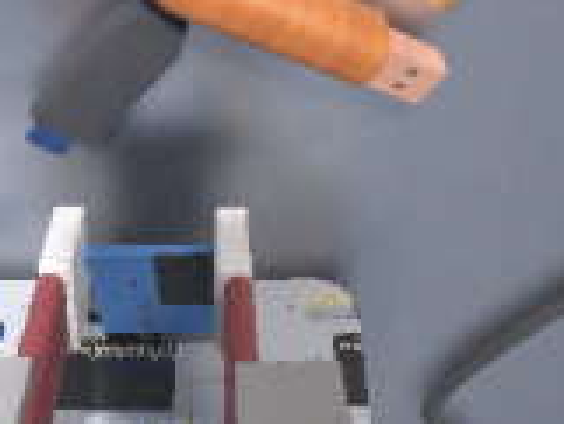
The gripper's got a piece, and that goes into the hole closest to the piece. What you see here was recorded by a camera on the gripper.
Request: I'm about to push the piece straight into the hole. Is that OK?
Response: Yes. It's lined up and straight, so push it straight in.
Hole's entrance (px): (161, 336)
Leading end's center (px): (160, 328)
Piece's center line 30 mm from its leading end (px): (148, 255)
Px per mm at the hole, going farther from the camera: 4.0
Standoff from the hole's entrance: 0.4 cm
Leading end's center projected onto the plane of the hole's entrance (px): (161, 337)
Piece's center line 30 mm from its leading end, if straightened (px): (148, 254)
